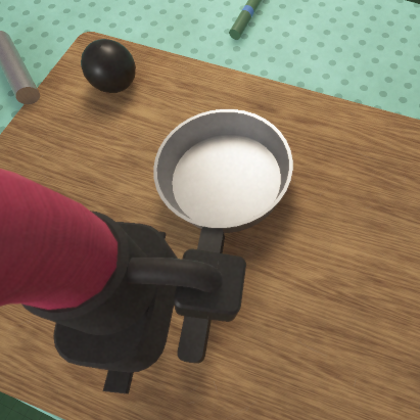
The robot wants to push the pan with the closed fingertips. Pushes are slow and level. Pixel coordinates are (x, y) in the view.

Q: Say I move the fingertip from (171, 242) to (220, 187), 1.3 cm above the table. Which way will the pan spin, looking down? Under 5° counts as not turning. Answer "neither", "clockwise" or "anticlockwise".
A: neither
